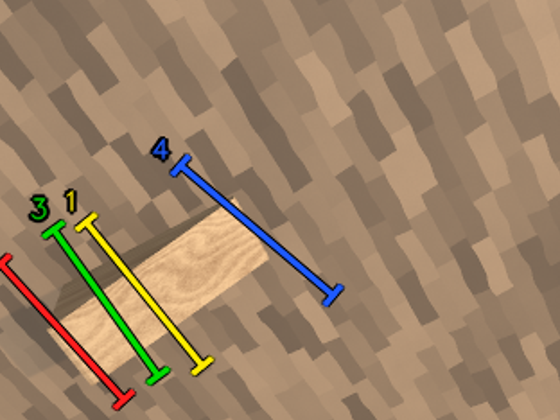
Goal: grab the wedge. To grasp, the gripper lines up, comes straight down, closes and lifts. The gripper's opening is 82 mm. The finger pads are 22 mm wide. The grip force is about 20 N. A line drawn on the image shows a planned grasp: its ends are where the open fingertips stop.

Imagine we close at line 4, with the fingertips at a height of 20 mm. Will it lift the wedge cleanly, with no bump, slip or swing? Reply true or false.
false
